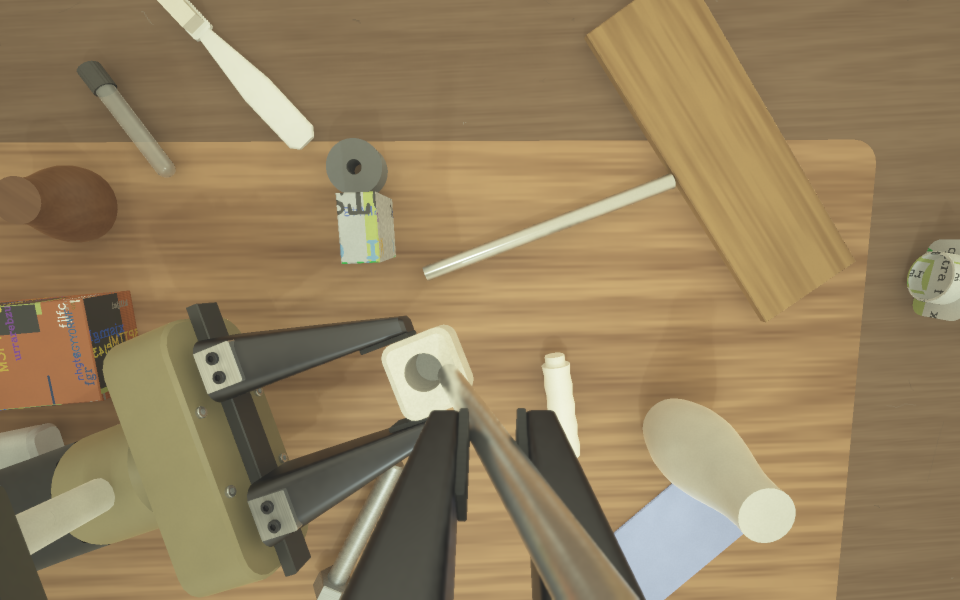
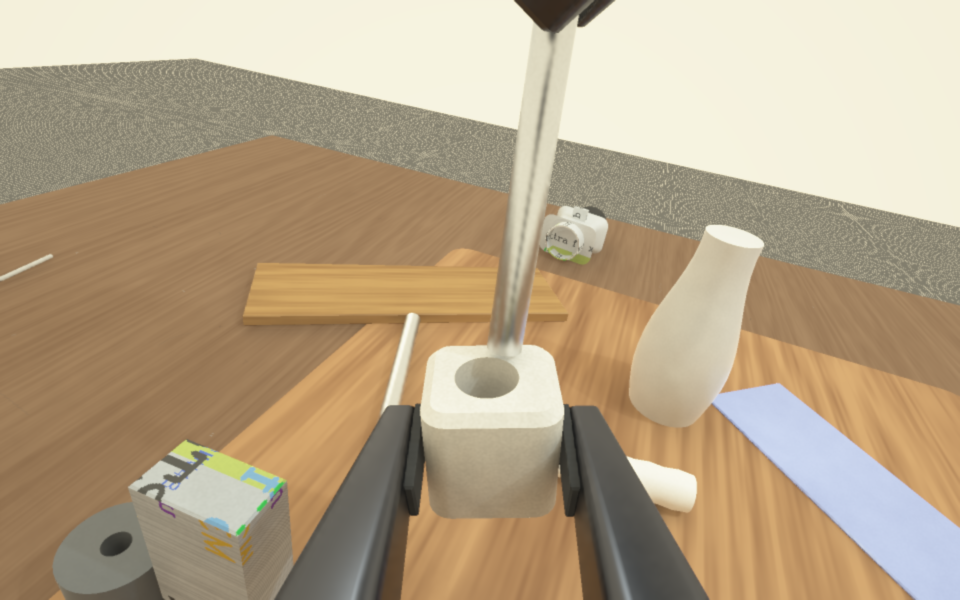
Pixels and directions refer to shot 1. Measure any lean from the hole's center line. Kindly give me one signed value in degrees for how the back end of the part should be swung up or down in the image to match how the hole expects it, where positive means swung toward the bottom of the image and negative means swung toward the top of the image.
-4°
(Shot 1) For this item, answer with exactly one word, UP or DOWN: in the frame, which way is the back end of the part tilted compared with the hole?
DOWN
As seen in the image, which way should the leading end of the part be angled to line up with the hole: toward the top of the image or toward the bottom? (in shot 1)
bottom
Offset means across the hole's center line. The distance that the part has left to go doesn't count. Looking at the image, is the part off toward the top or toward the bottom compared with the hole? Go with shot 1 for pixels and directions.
It's off toward the bottom of the image.
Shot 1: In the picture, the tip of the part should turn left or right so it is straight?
right
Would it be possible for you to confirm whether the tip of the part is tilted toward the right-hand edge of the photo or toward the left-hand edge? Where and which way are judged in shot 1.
It is tilted toward the left-hand edge.
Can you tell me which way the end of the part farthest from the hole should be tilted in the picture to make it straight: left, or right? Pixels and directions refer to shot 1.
Left
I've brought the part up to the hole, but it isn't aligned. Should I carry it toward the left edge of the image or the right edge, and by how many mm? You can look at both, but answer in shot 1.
The left edge, 9.9 mm
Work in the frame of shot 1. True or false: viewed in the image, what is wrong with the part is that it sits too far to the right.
True
